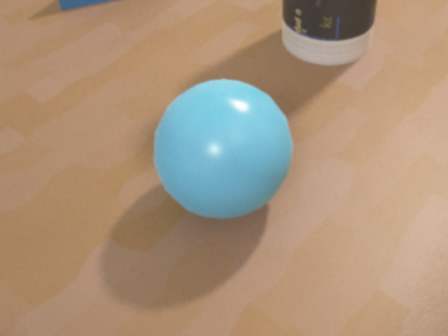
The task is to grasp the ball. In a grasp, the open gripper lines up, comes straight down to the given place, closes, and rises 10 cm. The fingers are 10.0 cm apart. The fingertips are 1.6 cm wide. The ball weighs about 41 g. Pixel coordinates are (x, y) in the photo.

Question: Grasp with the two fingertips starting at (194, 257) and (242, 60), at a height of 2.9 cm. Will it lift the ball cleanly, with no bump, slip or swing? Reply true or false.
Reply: true
